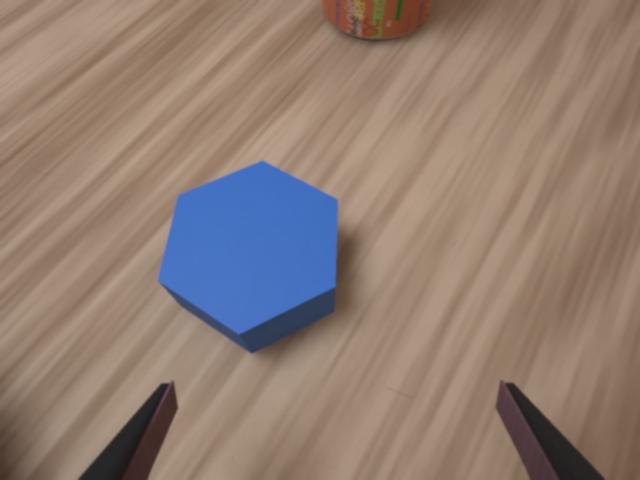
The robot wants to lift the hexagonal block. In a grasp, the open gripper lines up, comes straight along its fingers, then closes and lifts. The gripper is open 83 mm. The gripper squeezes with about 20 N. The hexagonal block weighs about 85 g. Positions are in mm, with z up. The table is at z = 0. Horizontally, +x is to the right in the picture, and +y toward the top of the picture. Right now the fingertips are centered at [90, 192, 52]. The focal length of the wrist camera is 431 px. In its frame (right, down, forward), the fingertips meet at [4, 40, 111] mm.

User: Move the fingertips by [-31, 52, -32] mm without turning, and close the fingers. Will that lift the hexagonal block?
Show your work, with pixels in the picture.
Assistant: Open fingertips: [143, 264] and [359, 263]
Their height above the table: 20 mm
Way in: clear.
The fingers overlap it by 17 mm from their tips.
Width at the pads: 63 mm
Once gripped, the pads press on it head-on.
Weight: about 85 g
Center of mass: [257, 254]
The pads can hold that.
Answer: Yes

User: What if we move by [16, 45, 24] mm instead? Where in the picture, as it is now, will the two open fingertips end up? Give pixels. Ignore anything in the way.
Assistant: [237, 195] and [560, 192]

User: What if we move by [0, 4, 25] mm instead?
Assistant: [142, 354] and [534, 353]
